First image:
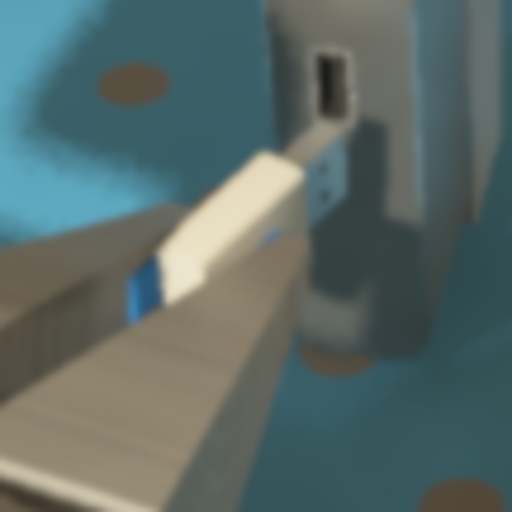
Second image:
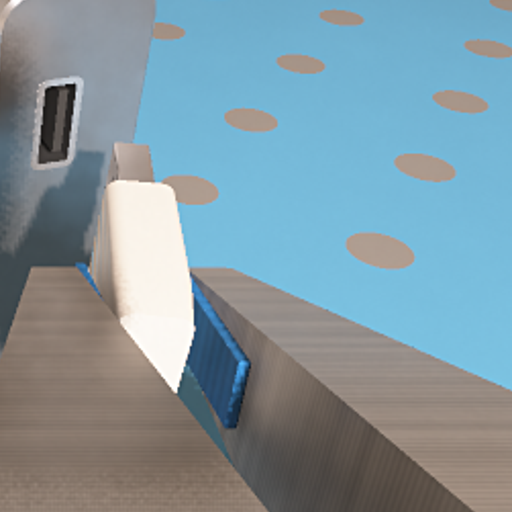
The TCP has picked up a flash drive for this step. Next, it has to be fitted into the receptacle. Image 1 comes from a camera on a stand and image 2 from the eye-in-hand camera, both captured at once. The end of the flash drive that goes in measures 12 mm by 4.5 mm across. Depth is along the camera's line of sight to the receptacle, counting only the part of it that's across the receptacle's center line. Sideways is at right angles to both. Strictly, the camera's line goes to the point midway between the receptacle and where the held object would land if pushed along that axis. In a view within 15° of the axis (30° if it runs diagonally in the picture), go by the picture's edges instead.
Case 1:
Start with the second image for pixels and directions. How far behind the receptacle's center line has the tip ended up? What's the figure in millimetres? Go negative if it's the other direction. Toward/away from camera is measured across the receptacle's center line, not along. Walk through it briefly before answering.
The second image: tip at (123, 182), receptacle at (56, 124)
The first image: tip at (333, 156), receptacle at (332, 87)
Let g be the gap along the axis, d the offset away from the second image's camera, and s the offset to the right in the second image
s ≈ 1.5 mm
In the second image it looks 11.6 mm out along the axis: 0.61 g + 0.8 d - 0.01 s = 11.6
In the first image it looks 3.7 mm across the axis (right is positive): 0.87 d + 0.49 s = 3.7
Solving: g = 14.6 mm, d = 3.4 mm
So: 3.4
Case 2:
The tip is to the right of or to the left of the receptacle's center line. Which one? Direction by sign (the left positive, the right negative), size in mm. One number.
-1.5
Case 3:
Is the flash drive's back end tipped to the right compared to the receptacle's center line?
no
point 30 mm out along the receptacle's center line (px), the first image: (287, 210)
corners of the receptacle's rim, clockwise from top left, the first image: (314, 52), (345, 55), (349, 122), (319, 119)
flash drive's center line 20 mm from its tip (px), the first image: (253, 231)
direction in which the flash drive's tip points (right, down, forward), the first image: [0.54, -0.63, 0.56]
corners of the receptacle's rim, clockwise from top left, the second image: (45, 87), (76, 82), (67, 160), (36, 164)
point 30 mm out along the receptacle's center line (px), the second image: (158, 240)
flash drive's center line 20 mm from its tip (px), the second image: (133, 274)
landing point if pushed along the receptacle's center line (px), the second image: (77, 131)
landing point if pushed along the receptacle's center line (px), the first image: (354, 98)
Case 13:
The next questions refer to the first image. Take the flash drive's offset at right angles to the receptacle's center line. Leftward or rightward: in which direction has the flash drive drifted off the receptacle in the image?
Rightward
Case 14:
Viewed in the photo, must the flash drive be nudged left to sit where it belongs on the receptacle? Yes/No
Yes
